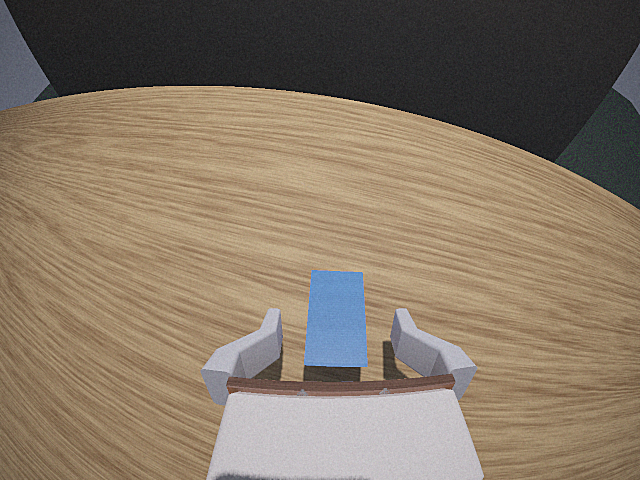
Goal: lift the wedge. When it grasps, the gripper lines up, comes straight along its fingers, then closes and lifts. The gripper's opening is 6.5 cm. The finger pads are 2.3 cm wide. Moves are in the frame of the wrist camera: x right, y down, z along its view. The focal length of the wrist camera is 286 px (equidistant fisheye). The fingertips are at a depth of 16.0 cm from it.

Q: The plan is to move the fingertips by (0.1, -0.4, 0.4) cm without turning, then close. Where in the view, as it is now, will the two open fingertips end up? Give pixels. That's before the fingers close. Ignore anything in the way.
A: (283, 316) and (392, 316)

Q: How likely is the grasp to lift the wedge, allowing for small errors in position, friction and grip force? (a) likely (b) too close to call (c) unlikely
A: c
